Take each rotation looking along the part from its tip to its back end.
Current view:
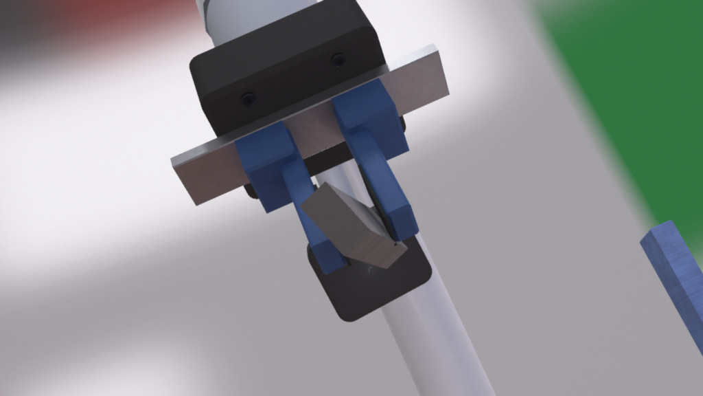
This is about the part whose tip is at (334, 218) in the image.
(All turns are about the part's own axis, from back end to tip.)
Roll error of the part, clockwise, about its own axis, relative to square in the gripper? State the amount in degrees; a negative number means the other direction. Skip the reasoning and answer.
-18
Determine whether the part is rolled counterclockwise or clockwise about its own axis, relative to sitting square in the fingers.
counterclockwise
